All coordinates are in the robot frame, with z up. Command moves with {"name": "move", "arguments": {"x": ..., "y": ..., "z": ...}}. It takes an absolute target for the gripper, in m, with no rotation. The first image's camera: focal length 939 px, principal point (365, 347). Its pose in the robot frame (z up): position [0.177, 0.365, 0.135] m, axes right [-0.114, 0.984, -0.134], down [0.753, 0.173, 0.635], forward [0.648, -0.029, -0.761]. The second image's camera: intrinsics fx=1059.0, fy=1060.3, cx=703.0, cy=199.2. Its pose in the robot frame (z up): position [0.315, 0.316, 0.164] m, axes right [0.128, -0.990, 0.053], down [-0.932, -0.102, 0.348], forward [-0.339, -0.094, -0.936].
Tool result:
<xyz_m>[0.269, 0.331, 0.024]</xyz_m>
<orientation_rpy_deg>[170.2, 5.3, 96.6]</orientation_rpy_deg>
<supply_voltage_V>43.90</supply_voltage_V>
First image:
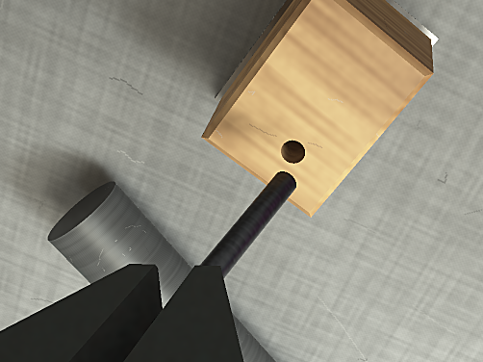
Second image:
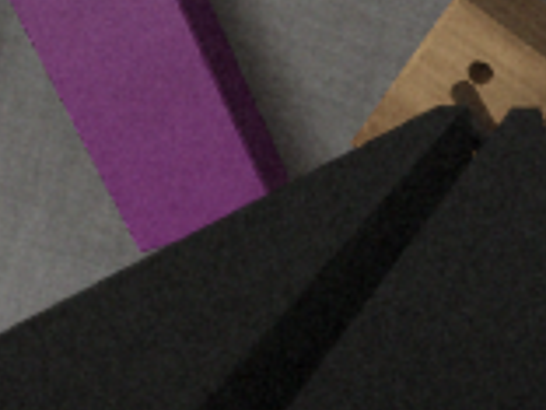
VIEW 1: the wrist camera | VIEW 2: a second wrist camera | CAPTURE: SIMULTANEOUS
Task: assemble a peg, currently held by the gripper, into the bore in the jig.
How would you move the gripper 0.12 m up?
{"name": "move", "arguments": {"x": 0.269, "y": 0.331, "z": 0.144}}
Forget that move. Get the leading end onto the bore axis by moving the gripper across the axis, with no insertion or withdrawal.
{"name": "move", "arguments": {"x": 0.268, "y": 0.331, "z": 0.024}}
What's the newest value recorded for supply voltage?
43.90 V
